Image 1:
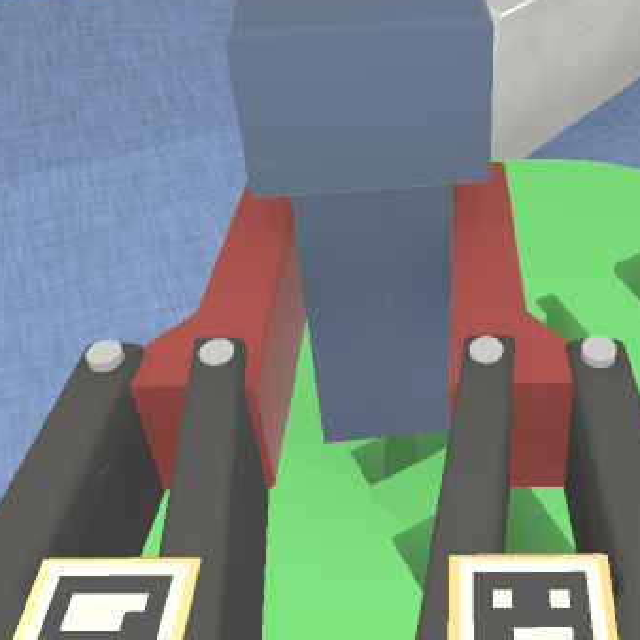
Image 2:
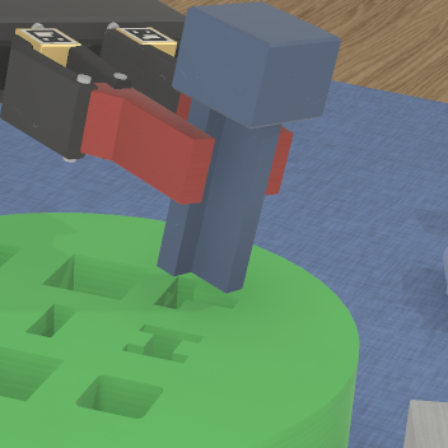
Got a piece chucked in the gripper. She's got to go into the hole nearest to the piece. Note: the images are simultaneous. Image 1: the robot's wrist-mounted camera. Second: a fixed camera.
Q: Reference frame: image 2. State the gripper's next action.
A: Swing the piece's tail end 8° left, pivoting on its tip. Turn it 26° counterclockwise, as seen from its tail end. Move the piece 2 mm left and 1 mm towards the camera. Then guide it straight in.
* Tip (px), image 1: [386, 386]
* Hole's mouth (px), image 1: [395, 410]
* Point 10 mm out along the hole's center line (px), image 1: [397, 382]
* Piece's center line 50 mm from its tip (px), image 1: [372, 192]
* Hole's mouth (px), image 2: [201, 297]
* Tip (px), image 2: [207, 275]
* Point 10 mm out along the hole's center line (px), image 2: [202, 270]
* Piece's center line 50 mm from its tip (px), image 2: [238, 141]
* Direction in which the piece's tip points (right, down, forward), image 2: [-0.22, 0.87, 0.44]
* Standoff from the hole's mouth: 8 mm
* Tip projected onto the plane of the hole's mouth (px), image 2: [206, 296]
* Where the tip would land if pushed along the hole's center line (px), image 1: [385, 408]
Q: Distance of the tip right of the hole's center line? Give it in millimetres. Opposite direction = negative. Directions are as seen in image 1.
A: -2
